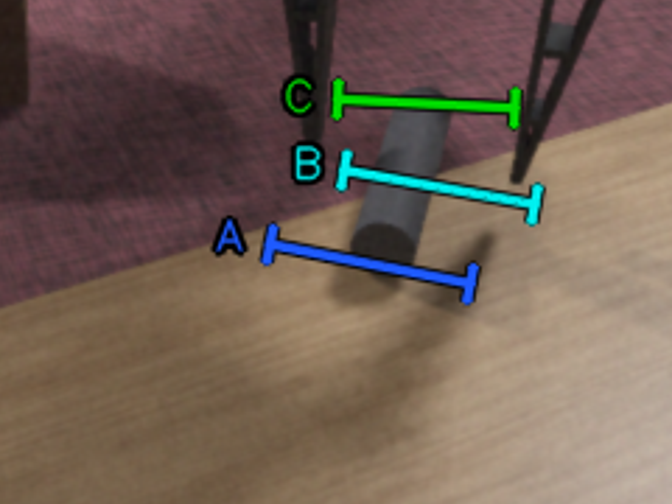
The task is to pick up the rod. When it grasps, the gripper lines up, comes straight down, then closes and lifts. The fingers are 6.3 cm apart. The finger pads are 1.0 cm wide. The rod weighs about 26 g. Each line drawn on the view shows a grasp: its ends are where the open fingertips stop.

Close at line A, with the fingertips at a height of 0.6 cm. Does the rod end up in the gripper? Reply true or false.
true
